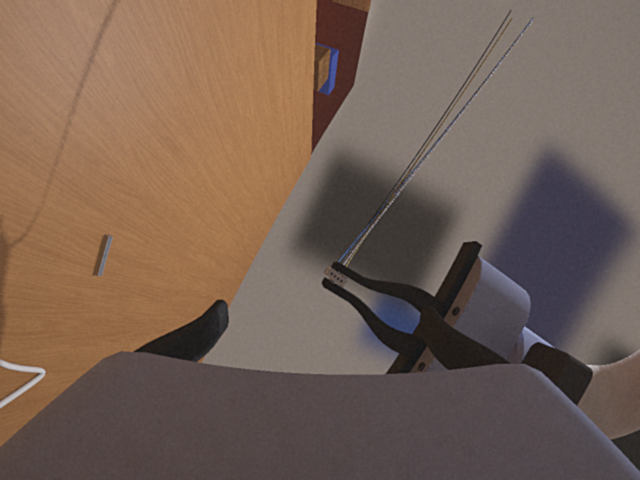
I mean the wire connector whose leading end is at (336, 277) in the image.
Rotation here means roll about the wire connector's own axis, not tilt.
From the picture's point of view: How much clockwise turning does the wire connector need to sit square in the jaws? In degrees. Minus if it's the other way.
-6
